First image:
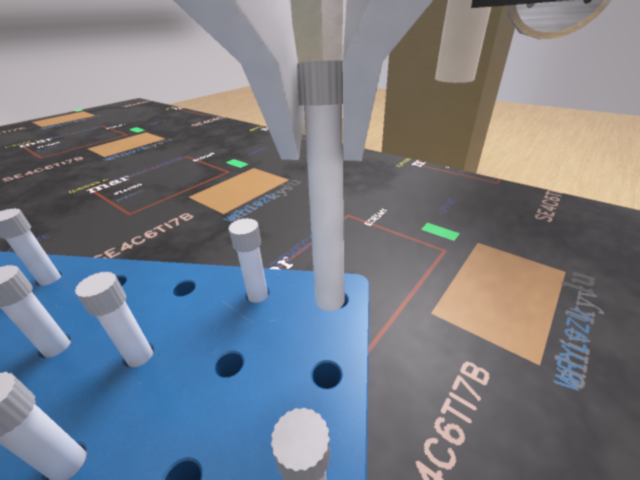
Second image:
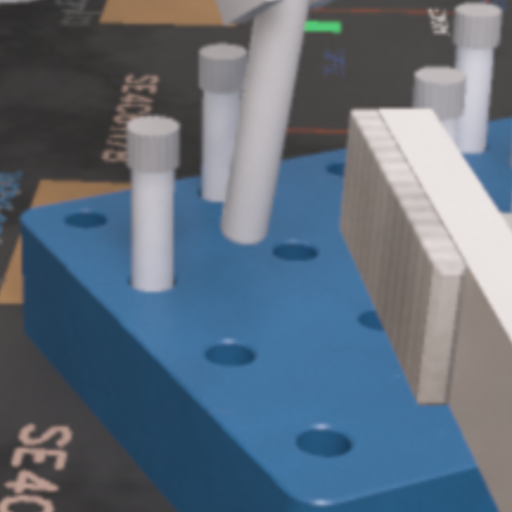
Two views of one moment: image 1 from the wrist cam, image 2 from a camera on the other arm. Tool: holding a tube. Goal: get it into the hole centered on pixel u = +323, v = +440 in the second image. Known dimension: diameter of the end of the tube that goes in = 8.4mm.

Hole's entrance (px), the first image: (336,299)
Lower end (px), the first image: (330,302)
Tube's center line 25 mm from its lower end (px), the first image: (327,222)
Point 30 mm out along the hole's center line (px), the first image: (335,239)
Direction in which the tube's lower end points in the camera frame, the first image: [0.04, 0.91, 0.42]
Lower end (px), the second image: (243,232)
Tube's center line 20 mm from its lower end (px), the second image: (259,136)
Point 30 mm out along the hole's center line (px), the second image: (331,283)
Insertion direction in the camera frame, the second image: [0.03, 0.92, 0.39]
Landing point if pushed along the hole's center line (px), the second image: (239,367)
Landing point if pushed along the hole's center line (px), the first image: (331,359)
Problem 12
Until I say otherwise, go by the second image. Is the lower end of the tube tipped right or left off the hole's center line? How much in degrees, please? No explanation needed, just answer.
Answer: 7° left
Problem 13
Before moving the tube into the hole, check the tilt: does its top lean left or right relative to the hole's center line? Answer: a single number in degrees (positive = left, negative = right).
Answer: -7
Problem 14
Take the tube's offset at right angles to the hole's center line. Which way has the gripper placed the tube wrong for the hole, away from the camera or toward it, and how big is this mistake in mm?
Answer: Away from the camera, 23.4 mm.
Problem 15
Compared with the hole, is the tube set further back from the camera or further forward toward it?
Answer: Further back
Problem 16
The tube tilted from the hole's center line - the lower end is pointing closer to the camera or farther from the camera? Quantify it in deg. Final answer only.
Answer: 8° farther
